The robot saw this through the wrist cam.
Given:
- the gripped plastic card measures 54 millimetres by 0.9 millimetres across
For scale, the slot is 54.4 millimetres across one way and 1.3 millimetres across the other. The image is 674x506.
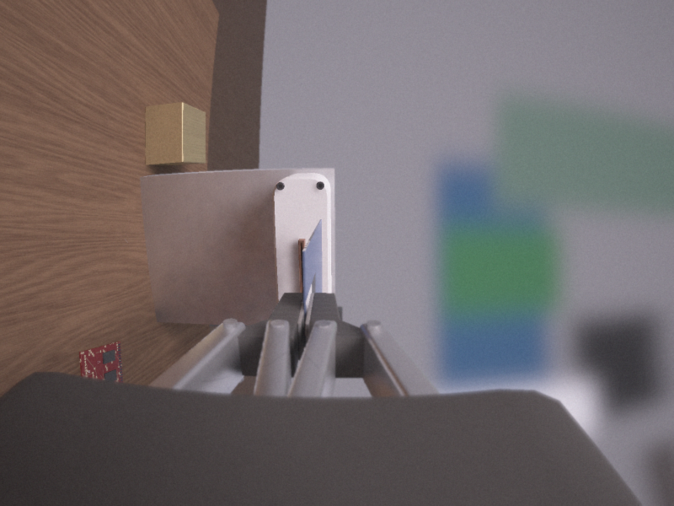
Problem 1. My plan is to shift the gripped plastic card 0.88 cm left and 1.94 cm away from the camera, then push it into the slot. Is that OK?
Not yet. Tilt the gripped plastic card's tail end 2° right, pivoting on its tip. Then make that move, and slide it straight in.

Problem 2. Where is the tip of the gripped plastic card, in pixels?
(321, 266)

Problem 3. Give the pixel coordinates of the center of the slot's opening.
(302, 284)

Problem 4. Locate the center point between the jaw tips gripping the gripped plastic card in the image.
(309, 309)

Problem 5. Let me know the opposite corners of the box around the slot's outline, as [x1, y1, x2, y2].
[300, 244, 305, 322]

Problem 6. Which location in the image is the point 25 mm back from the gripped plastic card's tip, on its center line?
(318, 278)

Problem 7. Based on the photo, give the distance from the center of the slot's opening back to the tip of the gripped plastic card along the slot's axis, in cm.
1.82

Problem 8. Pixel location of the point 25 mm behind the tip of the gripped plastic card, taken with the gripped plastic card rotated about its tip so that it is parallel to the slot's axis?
(319, 280)

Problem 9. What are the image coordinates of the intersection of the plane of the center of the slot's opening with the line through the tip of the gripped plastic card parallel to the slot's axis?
(322, 258)

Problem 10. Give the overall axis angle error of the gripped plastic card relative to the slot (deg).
3
